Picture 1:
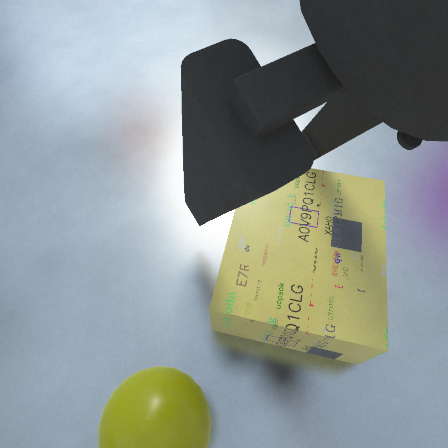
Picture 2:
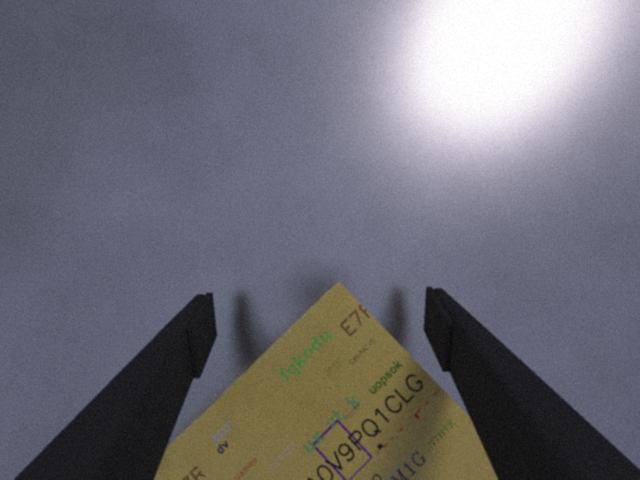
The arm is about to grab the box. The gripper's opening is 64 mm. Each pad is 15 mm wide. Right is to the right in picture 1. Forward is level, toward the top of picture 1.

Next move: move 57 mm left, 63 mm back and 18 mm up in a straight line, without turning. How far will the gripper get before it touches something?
About 7 mm
